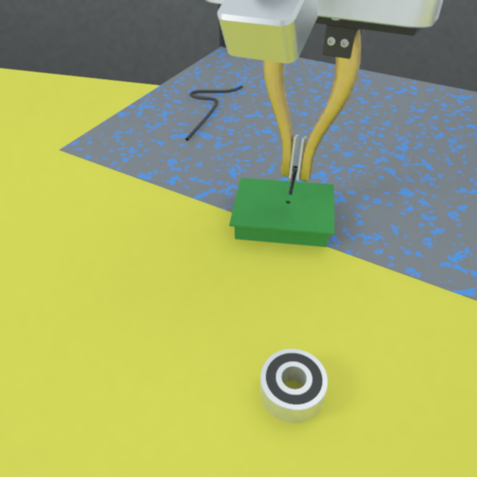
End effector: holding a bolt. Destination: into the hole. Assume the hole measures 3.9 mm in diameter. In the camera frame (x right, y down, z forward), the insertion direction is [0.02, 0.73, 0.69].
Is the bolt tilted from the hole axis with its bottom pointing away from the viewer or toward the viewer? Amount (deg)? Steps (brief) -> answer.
If it were straight, the bolt would be seen about 52° from end-on
It's seen about 49° from end-on
Its tail end leans 52 - 49 = 3° toward the viewer, so its bottom points away from the viewer
So: away, 3 degrees
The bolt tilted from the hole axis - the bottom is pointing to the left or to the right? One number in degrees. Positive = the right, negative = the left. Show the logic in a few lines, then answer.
Bottom at (290, 193)
20 mm back along its center line: (294, 173)
If it were straight, that would be at (291, 172)
The difference has a component of 2.8 px to the right
At about 1.37 px/mm, that's 2.8 / 1.37 = 2.0 mm
Its tail end leans asin(2.0 / 20) = 6° that way, so its bottom points to the left
So: -6
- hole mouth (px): (288, 201)
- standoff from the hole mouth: 7.7 mm
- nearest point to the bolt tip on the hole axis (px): (288, 194)
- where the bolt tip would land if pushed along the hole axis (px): (289, 201)
